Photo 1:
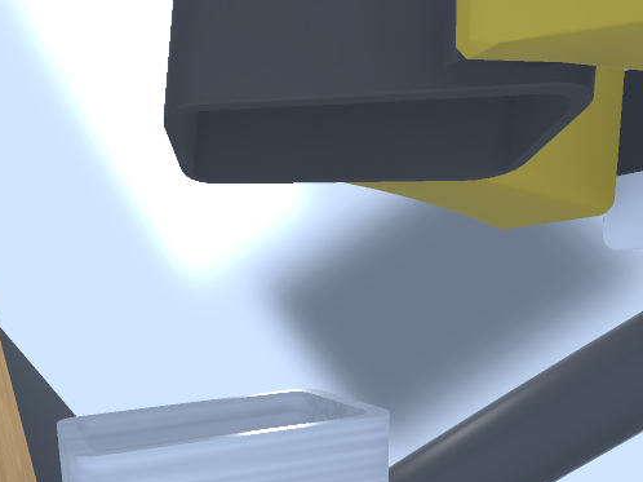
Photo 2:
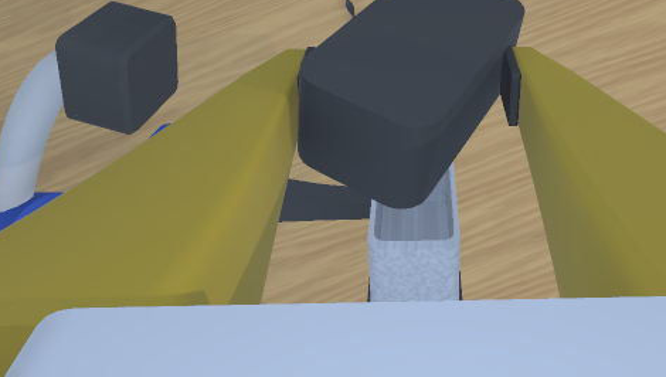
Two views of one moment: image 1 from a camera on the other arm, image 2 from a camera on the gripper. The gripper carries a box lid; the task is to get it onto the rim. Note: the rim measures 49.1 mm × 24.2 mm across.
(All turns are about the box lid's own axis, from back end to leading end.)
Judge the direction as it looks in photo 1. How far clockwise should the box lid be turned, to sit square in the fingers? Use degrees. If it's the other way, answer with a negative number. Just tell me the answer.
29
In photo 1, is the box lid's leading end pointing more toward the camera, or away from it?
Toward
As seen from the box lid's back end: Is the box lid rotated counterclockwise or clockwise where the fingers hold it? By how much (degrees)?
29° clockwise
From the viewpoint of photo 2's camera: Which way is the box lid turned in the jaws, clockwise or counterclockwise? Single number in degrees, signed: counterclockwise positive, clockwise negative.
-29
